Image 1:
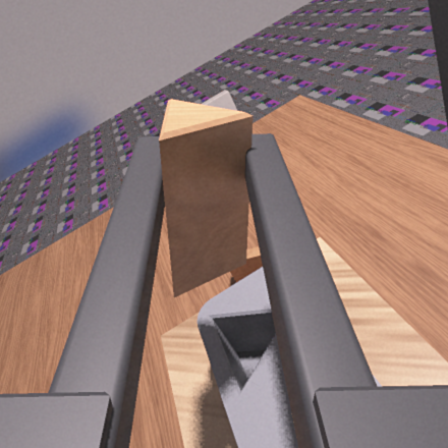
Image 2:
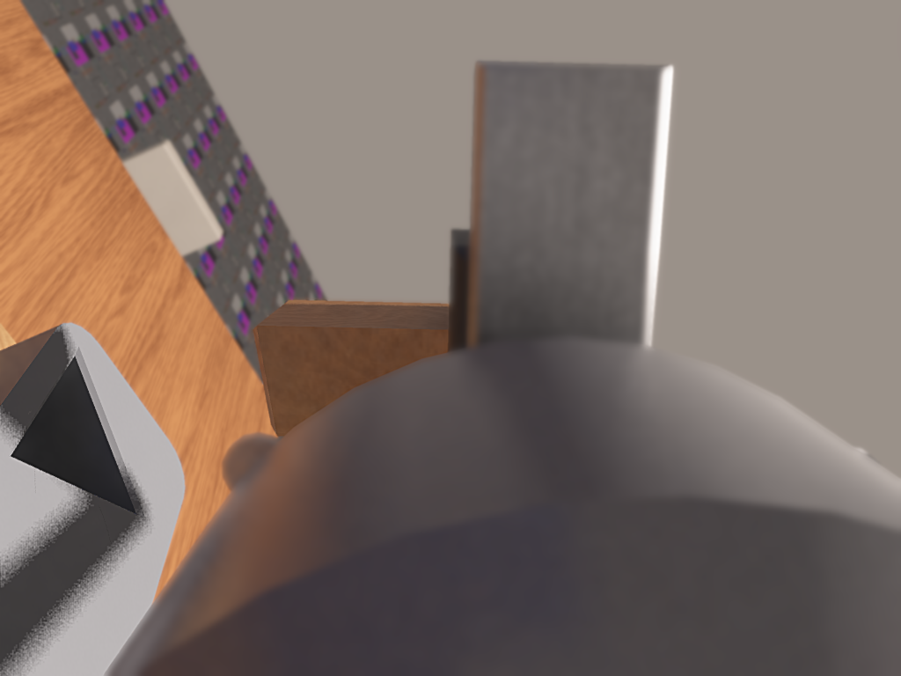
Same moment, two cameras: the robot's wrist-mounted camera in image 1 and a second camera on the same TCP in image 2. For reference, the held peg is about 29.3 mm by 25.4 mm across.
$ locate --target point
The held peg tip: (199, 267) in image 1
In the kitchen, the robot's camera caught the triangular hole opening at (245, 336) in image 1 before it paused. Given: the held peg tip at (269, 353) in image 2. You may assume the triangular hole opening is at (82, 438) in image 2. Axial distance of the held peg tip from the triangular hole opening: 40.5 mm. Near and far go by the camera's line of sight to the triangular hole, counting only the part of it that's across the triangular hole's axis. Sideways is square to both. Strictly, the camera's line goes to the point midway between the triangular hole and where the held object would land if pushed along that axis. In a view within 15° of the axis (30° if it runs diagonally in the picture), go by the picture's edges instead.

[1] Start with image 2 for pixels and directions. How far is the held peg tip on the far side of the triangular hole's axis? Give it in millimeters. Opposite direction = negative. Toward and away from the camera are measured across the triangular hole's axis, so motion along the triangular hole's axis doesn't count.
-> +2.7
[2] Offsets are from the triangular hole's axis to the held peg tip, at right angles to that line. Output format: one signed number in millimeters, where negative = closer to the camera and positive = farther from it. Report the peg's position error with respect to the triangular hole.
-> 2.7
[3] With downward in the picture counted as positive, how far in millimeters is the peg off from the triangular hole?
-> -1.3 mm
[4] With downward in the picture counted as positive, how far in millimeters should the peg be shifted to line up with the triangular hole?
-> +1.3 mm
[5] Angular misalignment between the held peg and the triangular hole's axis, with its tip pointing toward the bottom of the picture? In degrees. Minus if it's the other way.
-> -24
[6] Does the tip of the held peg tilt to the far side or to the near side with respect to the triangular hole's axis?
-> Near side
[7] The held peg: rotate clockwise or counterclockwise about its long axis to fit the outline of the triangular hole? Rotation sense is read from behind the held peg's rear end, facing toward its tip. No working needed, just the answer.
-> Counterclockwise
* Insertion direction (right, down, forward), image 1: [0.43, 0.78, 0.45]
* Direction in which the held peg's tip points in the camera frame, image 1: [0.03, 0.87, 0.49]
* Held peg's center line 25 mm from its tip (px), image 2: (396, 356)
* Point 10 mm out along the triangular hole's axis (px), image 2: (127, 420)
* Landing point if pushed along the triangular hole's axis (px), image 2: (86, 430)
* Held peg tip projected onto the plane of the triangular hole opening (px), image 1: (242, 330)
